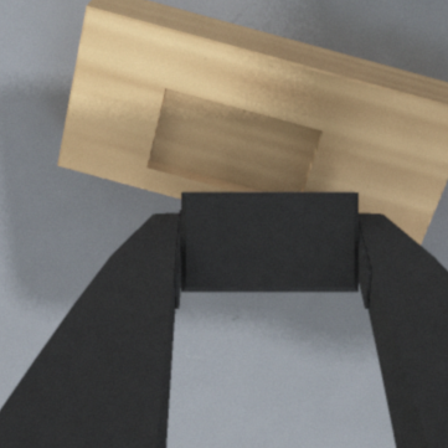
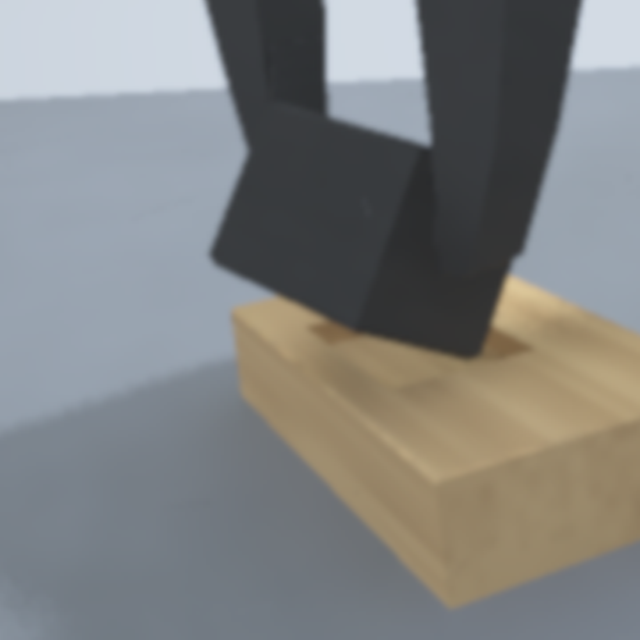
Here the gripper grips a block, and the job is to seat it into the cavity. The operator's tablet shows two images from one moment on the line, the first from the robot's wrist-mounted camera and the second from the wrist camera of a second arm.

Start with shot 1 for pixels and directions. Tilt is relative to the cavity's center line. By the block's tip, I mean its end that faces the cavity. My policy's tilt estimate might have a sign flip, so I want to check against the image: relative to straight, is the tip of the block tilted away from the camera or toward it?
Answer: The tip is tilted away from the camera.

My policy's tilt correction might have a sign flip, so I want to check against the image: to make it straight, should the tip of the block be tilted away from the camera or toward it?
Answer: The tip should be tilted toward the camera.

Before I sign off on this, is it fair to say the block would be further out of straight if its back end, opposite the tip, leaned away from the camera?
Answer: No

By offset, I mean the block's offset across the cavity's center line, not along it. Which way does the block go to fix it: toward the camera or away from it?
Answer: Toward the camera, 13.6 mm.

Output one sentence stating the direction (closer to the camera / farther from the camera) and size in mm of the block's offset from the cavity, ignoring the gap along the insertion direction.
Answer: The block is 13.6 mm farther from the camera.

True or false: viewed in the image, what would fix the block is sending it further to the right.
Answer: False

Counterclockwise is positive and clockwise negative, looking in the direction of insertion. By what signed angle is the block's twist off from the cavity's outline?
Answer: +15°

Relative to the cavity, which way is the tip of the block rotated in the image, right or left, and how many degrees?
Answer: Left, 2 degrees
